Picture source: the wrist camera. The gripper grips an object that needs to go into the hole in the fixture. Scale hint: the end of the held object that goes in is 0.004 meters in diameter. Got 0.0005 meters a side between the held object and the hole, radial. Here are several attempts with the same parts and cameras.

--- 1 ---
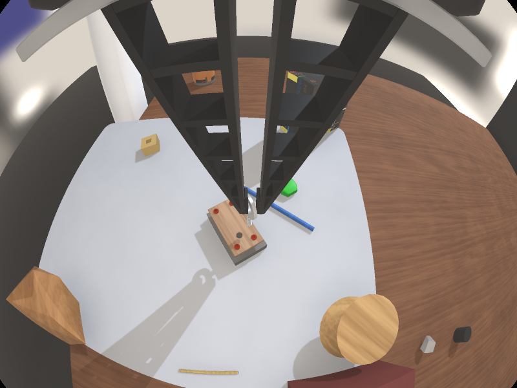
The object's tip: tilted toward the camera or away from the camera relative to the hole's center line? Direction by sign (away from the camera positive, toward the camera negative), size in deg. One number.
-11
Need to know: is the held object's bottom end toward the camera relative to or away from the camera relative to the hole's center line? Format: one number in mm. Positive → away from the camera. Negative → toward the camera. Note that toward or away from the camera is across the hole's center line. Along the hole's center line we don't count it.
3
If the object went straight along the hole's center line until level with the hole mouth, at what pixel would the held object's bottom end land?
[249, 230]
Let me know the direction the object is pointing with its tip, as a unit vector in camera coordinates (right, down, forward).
[-0.04, 0.67, 0.74]

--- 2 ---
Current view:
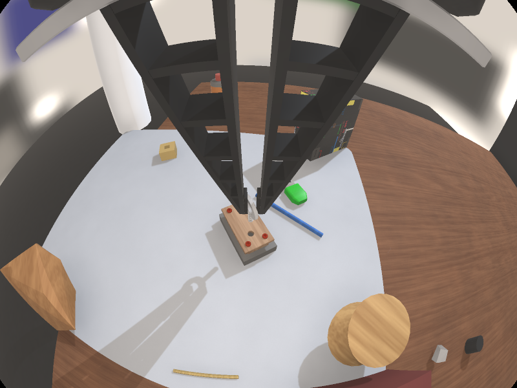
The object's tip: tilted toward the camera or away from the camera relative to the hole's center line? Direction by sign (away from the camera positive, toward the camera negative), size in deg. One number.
9
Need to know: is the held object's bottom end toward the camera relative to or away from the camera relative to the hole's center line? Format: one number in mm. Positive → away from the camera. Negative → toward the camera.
3
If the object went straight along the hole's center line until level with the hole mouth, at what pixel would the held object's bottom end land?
[250, 229]
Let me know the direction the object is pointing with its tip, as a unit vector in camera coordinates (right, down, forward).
[-0.03, 0.52, 0.85]

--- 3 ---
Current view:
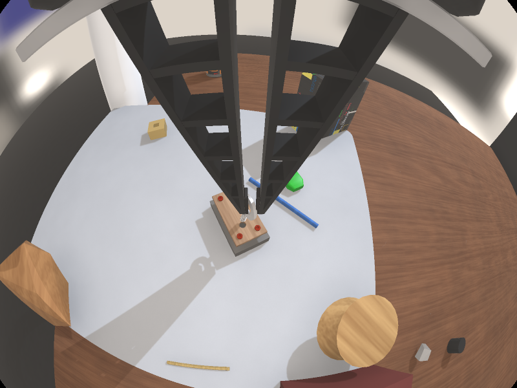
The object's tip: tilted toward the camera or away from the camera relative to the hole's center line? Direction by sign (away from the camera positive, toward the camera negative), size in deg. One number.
0
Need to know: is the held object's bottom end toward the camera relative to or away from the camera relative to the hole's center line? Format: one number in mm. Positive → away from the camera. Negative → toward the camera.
2
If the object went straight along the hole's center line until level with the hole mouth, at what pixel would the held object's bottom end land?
[242, 221]
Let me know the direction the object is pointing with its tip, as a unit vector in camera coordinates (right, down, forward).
[-0.26, 0.51, 0.82]

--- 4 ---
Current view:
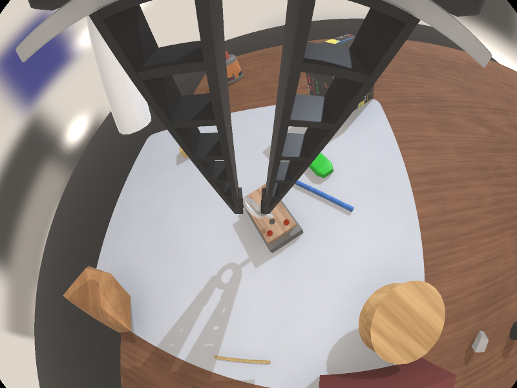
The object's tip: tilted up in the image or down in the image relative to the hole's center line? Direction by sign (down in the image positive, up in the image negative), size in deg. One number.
-2
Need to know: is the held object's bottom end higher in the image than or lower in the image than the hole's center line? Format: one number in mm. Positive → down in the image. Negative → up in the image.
0
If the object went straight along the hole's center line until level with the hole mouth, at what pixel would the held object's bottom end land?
[274, 220]
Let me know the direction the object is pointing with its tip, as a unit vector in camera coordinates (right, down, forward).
[0.62, 0.35, 0.70]

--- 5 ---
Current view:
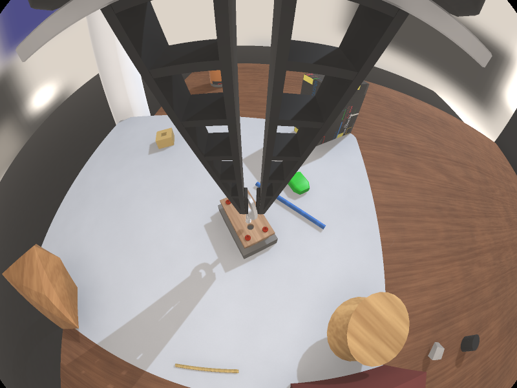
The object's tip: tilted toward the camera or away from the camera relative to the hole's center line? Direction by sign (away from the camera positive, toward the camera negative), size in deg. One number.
-1
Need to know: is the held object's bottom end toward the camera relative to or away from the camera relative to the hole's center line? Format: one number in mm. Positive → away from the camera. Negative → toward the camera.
1
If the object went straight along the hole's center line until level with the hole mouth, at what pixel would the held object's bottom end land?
[248, 225]
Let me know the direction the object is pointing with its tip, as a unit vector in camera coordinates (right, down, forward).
[-0.09, 0.57, 0.82]

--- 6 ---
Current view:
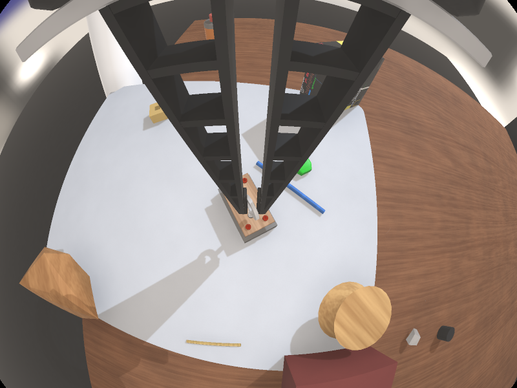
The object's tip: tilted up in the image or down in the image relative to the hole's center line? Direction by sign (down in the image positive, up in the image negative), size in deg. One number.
0
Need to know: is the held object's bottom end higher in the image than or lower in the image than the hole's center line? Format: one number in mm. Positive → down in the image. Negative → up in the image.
1
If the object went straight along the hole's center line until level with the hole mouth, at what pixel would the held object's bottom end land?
[250, 216]
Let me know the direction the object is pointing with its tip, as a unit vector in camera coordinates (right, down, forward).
[-0.06, 0.32, 0.94]
